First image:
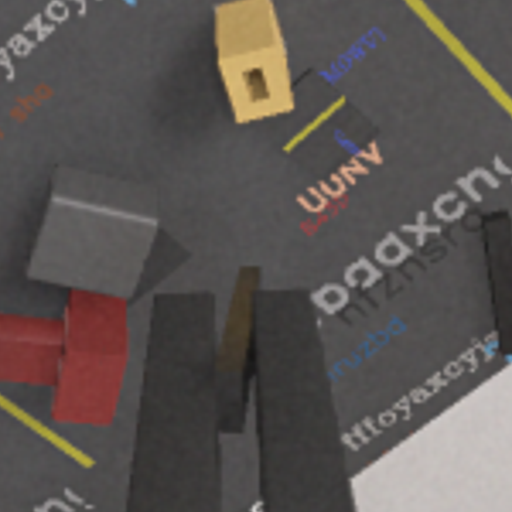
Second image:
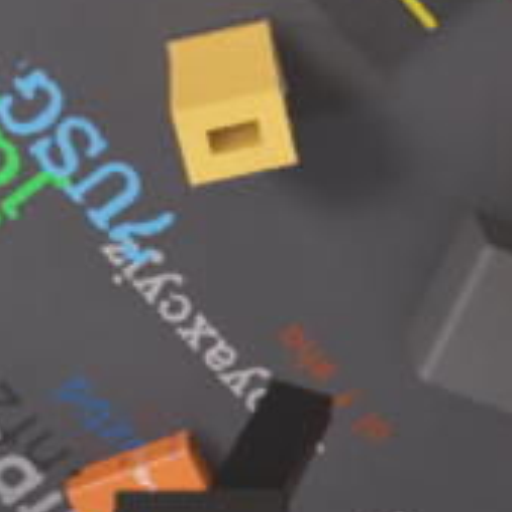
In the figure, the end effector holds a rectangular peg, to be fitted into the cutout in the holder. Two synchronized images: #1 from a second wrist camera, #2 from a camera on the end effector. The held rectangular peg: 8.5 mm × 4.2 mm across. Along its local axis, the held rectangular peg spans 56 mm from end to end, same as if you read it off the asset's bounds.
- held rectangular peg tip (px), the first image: (251, 288)
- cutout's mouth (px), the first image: (256, 85)
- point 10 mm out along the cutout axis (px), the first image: (258, 104)
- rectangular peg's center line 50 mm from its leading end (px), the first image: (231, 385)
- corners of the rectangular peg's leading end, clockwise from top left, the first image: (240, 266), (261, 266), (262, 310), (240, 310)
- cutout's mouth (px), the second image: (234, 137)
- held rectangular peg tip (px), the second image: (302, 399)
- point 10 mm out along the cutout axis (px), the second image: (237, 163)
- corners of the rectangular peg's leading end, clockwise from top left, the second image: (272, 378), (333, 396), (331, 419), (272, 402)
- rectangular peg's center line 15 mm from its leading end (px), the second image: (261, 473)
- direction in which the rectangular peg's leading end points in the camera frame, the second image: [0.42, -0.43, 0.80]
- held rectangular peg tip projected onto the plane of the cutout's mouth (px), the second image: (265, 159)
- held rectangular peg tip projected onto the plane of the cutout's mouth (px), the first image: (239, 104)
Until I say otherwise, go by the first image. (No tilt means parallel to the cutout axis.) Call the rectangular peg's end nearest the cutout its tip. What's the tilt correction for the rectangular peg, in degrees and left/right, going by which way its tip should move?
4° left
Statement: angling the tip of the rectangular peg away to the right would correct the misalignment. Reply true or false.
false
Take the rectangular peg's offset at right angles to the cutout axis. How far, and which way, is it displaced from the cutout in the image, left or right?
4.7 mm left
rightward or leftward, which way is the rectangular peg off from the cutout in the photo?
leftward
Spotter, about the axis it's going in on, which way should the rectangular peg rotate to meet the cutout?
Counterclockwise
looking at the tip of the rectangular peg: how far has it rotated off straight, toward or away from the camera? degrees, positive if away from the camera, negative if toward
+25°
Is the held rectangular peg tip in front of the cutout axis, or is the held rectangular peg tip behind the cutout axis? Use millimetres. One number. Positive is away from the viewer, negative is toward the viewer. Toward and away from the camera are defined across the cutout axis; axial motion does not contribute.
5.4
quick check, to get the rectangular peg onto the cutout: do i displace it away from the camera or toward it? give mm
toward the camera, 5.4 mm
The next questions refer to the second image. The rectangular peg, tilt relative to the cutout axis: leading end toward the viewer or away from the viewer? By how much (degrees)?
toward, 1°
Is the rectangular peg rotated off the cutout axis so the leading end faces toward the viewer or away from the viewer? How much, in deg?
toward, 1°
